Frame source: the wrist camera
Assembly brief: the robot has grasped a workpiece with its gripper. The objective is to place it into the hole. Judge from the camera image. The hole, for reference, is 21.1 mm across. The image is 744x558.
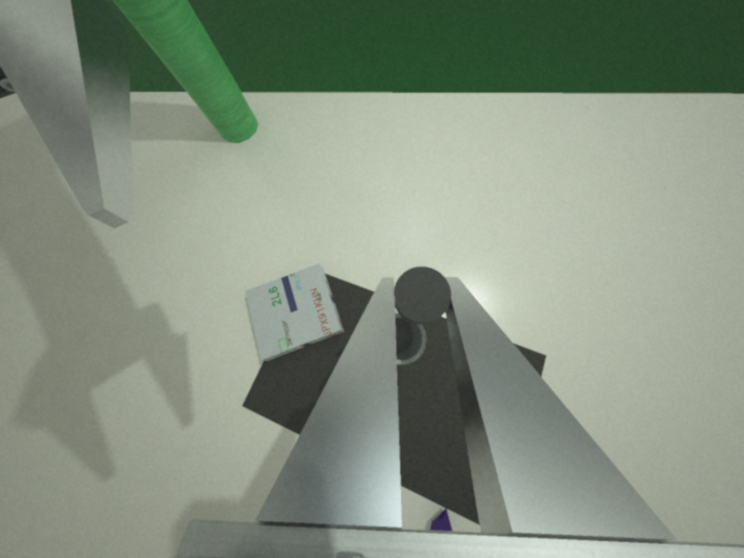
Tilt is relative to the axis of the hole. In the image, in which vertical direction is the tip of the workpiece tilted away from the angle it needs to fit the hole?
Down
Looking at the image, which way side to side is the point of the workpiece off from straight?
Right
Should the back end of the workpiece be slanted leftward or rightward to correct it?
It should be slanted rightward.
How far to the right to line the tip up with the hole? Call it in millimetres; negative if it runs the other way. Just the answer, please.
-6.8
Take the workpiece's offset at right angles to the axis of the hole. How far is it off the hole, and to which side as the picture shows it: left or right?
6.8 mm to the right
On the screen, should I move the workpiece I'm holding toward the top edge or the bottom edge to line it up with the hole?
bottom
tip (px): (414, 305)
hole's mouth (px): (401, 338)
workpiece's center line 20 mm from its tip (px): (419, 298)
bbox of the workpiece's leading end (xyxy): [397, 288, 432, 323]
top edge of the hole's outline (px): (400, 317)
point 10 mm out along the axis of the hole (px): (403, 339)
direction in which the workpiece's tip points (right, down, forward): [0.06, 0.23, 0.97]
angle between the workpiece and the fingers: 58°
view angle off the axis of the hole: 7°
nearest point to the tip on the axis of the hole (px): (401, 338)
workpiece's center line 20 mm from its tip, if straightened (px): (422, 302)
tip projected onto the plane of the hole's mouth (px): (414, 305)
